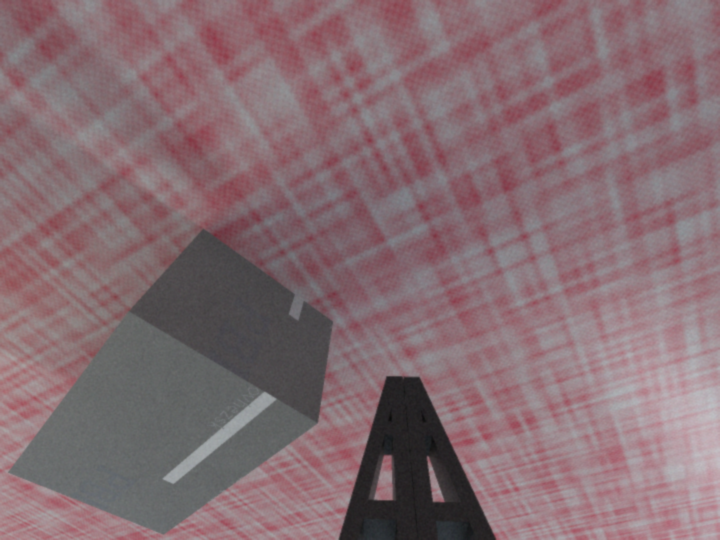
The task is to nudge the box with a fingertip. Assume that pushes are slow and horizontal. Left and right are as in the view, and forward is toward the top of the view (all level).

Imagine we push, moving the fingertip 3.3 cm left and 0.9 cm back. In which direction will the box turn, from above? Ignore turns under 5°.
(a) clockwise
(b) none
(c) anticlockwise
b

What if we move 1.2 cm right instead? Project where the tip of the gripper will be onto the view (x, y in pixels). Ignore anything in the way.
[448, 385]
